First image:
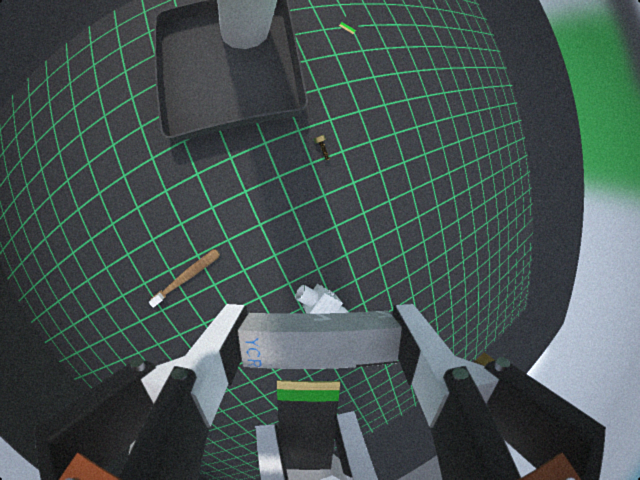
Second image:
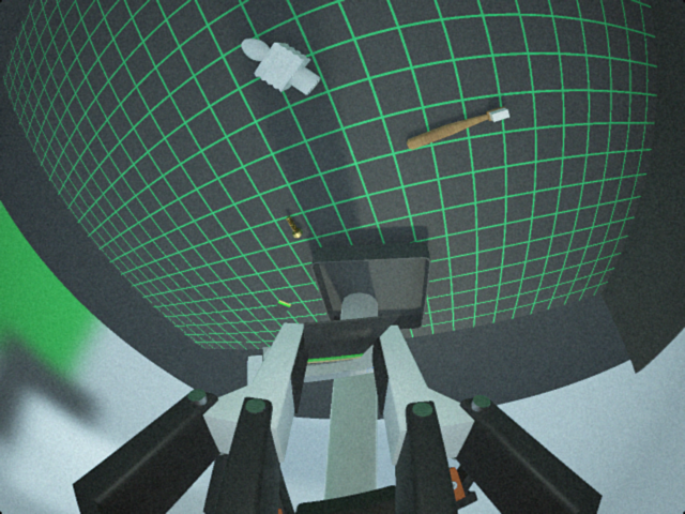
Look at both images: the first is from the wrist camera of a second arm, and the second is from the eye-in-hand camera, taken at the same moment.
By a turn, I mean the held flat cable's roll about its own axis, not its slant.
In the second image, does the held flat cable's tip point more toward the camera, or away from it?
away

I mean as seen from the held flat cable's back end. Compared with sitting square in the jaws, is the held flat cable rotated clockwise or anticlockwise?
anticlockwise

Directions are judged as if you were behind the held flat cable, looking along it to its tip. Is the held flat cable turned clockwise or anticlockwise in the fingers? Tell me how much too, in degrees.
9 degrees anticlockwise
